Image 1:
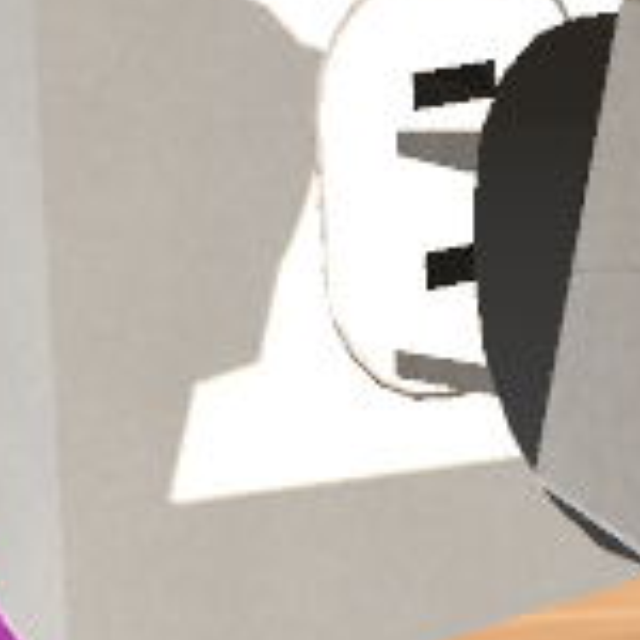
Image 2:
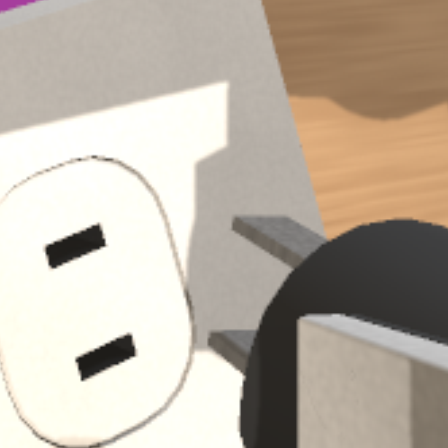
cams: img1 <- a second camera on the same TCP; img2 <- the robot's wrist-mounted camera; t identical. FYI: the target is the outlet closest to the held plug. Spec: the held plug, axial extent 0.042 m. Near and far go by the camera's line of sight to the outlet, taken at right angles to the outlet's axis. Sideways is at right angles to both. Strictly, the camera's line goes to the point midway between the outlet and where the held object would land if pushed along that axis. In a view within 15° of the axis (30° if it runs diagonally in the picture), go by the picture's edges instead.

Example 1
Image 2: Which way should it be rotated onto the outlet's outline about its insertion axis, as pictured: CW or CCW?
CCW
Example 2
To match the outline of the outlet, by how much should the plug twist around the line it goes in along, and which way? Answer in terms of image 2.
Anticlockwise, 19°.
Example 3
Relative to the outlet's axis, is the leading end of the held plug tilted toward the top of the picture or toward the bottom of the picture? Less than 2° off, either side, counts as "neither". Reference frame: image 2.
Up
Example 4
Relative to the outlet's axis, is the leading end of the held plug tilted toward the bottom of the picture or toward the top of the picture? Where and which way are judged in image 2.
Up
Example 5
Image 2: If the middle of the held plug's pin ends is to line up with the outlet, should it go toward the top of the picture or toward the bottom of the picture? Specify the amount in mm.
Down, 7.2 mm
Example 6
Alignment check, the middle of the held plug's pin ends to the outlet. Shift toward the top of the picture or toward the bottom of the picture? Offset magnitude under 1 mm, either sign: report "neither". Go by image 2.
Down
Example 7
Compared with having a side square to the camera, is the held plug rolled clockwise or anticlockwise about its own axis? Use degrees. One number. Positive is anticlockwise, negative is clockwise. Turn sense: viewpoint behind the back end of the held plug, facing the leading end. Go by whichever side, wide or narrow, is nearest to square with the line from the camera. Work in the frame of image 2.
29
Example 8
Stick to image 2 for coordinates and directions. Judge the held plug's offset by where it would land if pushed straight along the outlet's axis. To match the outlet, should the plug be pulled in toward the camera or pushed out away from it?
Pulled in
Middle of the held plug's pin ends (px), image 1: (429, 257)
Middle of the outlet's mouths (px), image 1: (461, 173)
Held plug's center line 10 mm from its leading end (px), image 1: (561, 269)
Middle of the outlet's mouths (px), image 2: (91, 301)
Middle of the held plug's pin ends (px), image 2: (243, 278)
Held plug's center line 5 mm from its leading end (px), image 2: (278, 302)
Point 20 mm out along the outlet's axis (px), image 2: (221, 352)
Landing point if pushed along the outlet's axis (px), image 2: (175, 259)
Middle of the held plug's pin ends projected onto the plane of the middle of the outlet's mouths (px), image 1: (324, 204)
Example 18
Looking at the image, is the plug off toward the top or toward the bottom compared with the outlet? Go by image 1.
It's off toward the bottom of the image.
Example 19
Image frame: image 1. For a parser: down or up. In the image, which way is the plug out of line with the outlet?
down
